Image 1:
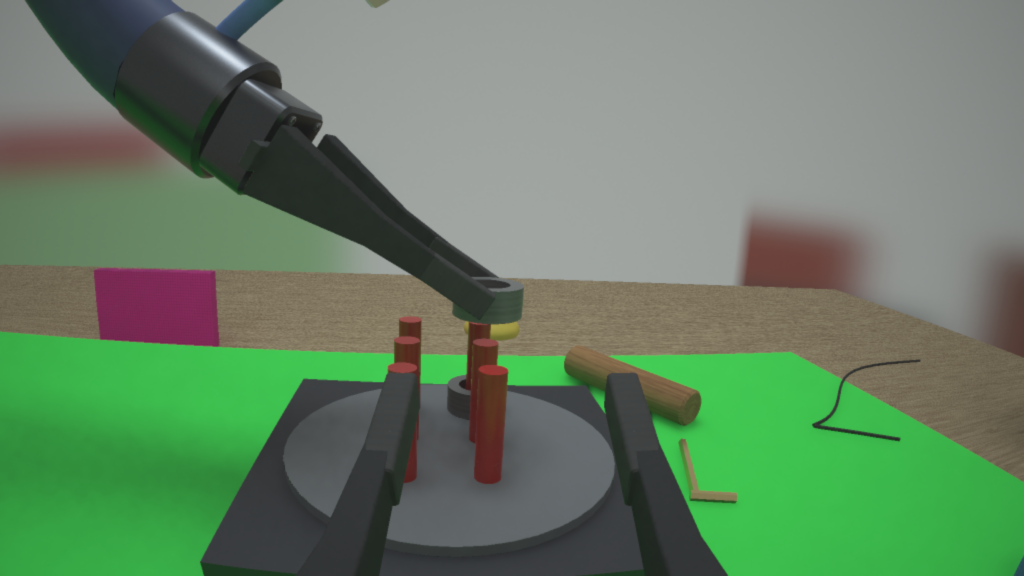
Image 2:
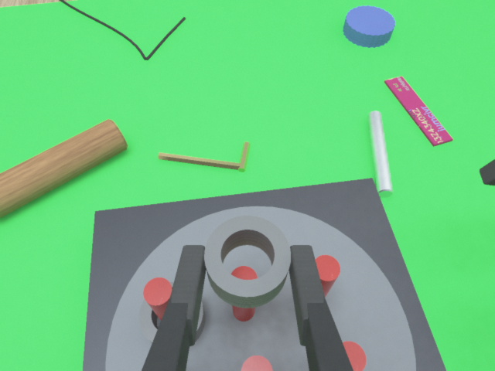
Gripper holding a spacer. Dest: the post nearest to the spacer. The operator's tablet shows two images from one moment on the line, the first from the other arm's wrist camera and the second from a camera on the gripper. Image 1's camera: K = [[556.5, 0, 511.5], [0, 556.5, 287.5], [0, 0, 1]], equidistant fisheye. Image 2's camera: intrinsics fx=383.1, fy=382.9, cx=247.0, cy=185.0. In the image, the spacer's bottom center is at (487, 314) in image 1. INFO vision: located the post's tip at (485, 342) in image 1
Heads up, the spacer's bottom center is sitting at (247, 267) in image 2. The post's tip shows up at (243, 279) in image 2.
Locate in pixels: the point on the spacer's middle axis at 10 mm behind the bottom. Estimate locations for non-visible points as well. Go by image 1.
(488, 294)
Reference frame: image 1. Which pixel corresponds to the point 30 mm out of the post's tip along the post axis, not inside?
(489, 283)
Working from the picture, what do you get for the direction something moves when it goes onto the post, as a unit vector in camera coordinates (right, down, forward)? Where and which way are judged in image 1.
[-0.06, 0.98, 0.20]
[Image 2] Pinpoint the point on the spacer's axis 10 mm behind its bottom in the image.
(247, 259)
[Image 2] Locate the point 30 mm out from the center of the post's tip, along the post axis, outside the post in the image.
(243, 253)
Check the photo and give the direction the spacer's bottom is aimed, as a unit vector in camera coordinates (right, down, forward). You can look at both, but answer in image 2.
[-0.01, 0.54, 0.84]
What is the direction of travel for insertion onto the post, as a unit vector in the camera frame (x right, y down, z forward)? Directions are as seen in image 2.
[-0.01, 0.54, 0.84]
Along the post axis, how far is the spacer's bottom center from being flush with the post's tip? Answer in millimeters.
15 mm
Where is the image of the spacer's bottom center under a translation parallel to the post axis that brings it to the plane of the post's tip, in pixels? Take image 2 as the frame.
(246, 279)
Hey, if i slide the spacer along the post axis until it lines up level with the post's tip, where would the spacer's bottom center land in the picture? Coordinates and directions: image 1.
(485, 343)
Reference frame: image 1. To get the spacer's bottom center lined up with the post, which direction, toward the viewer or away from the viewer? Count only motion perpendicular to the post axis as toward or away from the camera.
Away
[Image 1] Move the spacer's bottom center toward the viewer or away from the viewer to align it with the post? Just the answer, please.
Away
